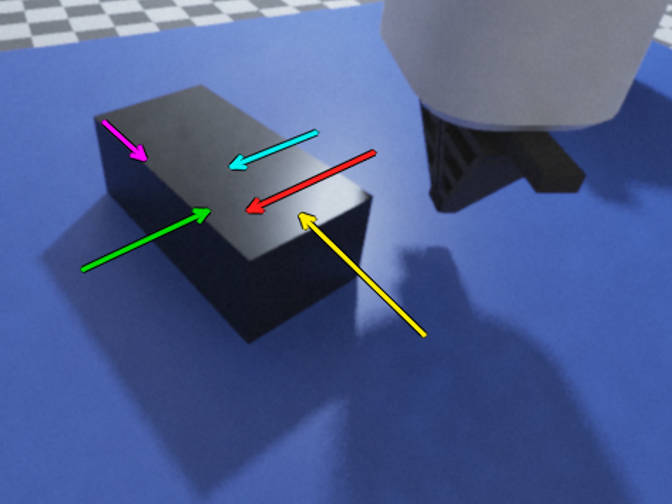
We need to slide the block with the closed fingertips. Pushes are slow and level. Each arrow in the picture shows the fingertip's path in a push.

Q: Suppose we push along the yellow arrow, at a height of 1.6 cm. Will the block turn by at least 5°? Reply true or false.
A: true
